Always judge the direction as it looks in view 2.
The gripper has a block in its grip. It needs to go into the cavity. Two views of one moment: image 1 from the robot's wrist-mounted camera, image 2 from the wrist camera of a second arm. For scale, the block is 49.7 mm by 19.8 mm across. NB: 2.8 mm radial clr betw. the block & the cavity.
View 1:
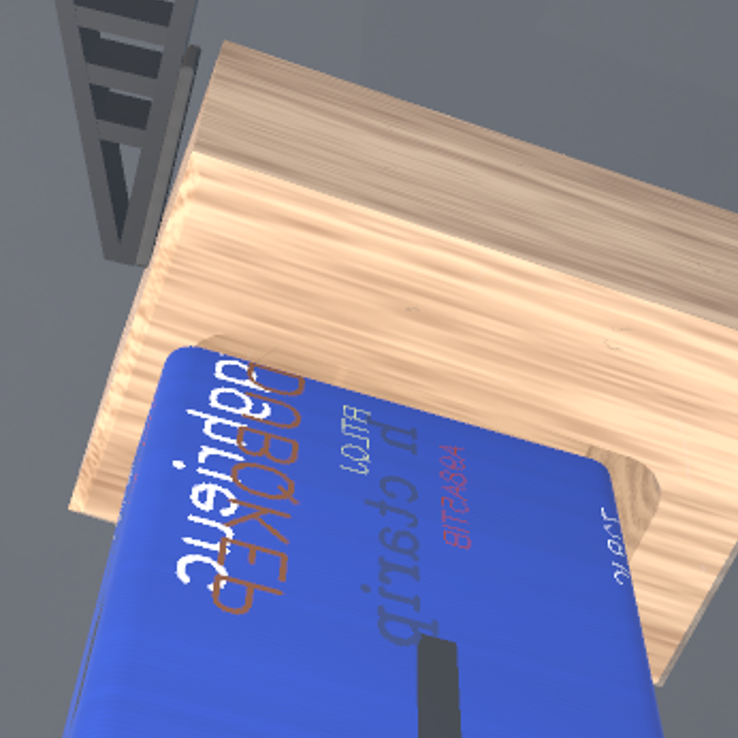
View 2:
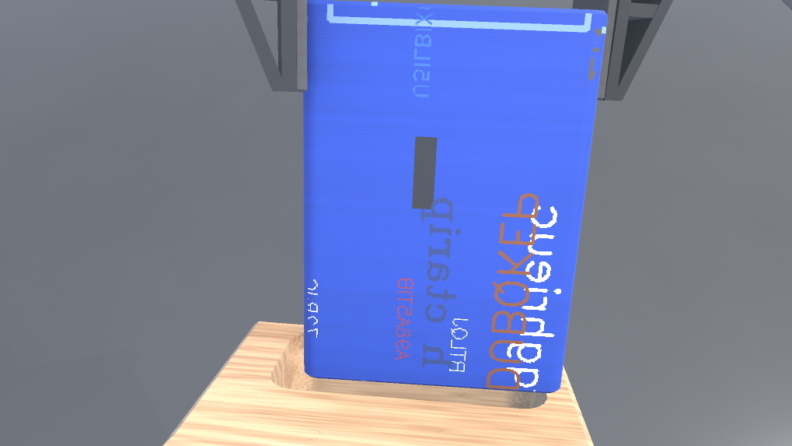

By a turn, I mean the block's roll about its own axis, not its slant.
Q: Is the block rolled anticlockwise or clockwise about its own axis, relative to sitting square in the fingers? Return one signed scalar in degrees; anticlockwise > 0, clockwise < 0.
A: -17

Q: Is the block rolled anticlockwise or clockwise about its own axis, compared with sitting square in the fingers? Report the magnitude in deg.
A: clockwise, 17 degrees
